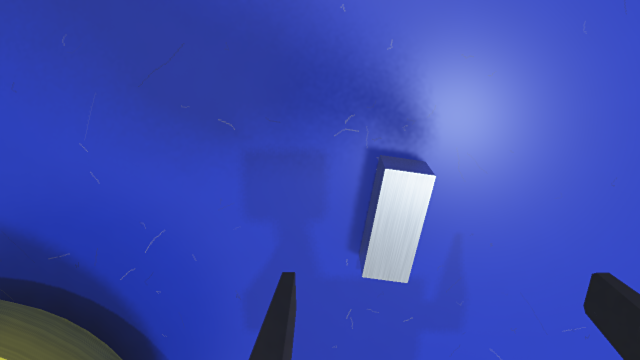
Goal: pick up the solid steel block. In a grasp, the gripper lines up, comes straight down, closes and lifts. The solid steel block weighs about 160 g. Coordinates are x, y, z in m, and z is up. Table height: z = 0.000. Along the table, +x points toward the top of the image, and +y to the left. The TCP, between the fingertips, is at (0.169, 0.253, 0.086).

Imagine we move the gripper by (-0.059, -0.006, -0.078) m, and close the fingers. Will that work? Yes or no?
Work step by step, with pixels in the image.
Open fingertips: (322, 294) and (476, 295)
Their height above the table: 0.008 m
Way in: clear.
Between the pads: nothing. They close 0.008 m to the side of it.
Answer: No
